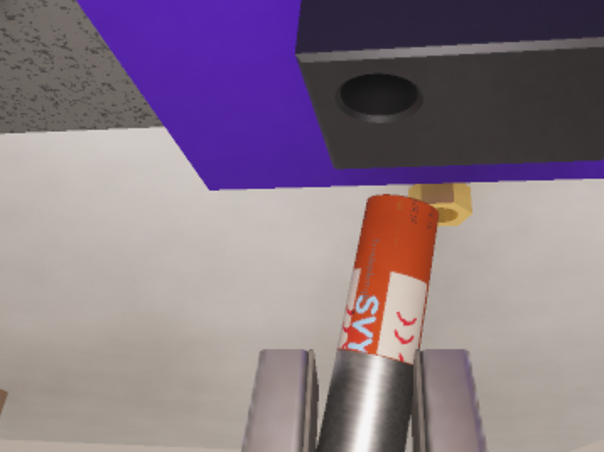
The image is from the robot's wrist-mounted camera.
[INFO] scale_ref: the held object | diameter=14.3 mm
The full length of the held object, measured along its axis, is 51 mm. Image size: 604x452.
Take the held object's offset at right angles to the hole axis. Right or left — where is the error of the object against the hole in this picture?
Right
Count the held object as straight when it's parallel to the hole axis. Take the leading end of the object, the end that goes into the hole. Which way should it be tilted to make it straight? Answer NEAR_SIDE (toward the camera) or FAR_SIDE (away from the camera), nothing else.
FAR_SIDE
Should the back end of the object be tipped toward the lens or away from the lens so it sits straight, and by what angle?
Toward the lens, 8°
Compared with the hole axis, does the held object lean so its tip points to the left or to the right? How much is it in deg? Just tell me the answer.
Right, 10 degrees
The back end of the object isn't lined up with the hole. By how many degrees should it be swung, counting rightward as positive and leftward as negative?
+10°
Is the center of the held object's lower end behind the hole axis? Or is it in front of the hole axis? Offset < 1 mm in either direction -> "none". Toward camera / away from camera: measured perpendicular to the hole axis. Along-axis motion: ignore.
Behind
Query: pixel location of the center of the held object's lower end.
(403, 206)
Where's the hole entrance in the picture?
(379, 99)
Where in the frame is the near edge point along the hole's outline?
(378, 76)
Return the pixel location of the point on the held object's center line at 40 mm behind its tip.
(362, 440)
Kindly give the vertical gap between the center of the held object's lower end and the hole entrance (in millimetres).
22.4 mm
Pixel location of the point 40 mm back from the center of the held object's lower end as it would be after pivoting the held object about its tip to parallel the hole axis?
(405, 444)
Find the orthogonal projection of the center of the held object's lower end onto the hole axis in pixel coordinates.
(377, 197)
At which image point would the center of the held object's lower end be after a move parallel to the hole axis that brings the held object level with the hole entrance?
(402, 109)
